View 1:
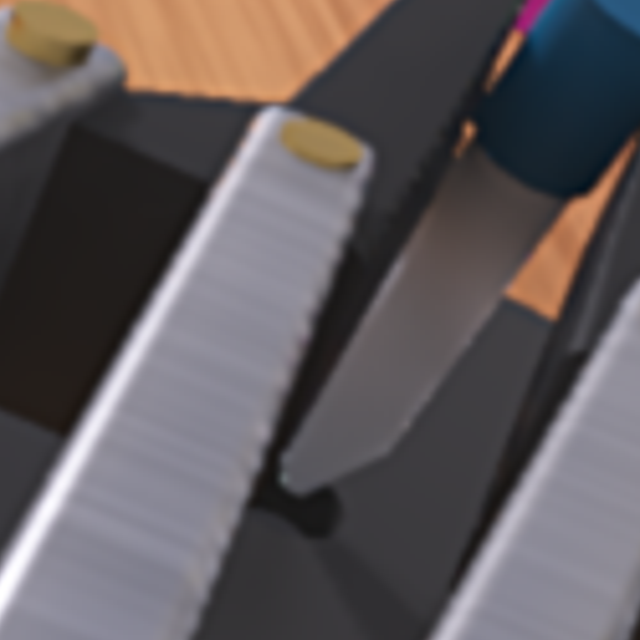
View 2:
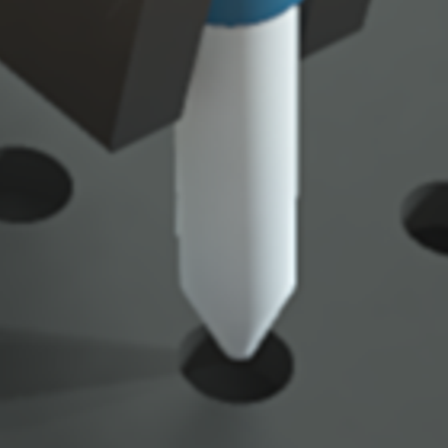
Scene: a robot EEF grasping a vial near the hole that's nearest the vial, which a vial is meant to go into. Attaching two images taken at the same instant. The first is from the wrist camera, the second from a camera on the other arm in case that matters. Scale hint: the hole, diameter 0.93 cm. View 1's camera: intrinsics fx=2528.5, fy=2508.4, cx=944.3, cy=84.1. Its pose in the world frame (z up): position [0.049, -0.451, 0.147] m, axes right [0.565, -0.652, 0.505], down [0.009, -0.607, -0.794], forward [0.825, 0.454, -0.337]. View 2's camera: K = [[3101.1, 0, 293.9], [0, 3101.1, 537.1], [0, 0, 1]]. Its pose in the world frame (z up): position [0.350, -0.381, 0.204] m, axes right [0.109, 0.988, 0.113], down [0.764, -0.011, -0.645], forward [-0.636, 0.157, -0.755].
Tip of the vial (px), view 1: (295, 483)
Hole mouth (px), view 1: (289, 497)
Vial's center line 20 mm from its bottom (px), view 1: (420, 308)
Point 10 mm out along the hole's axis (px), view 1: (343, 402)
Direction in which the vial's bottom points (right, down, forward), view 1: [-0.57, 0.72, 0.39]
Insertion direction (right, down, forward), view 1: [-0.51, 0.79, 0.34]
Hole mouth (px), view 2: (236, 361)
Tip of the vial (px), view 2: (238, 347)
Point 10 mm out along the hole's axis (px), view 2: (248, 270)
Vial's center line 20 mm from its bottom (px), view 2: (235, 159)
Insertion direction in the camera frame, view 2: [-0.11, 0.65, 0.76]
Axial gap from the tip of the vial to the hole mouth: 1.4 mm
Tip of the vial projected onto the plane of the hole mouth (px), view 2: (237, 360)
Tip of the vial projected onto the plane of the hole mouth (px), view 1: (287, 497)
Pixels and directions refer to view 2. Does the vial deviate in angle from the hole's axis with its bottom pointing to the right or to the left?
Right
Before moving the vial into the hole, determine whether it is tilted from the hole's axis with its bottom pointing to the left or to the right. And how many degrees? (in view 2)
Right, 6 degrees
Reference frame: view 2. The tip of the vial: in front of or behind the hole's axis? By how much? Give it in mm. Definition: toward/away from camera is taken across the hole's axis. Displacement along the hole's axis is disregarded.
Behind, 0.1 mm
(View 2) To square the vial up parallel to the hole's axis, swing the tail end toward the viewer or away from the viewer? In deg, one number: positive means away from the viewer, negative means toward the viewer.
1
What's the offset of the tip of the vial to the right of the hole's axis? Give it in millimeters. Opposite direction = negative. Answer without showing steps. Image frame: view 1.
-0.1
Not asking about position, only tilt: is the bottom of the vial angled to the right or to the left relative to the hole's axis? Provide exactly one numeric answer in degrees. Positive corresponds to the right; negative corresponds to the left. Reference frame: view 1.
-5
